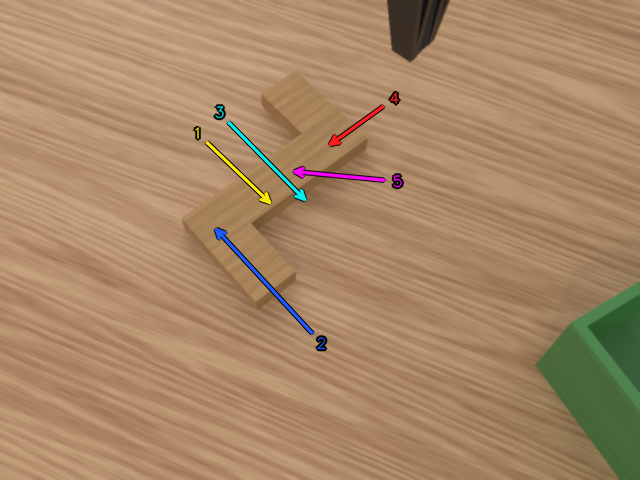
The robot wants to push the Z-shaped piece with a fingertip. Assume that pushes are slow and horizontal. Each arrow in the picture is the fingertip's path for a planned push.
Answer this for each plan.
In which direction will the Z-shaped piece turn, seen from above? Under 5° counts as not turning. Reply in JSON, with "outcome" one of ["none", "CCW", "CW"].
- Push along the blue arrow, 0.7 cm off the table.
{"outcome": "CW"}
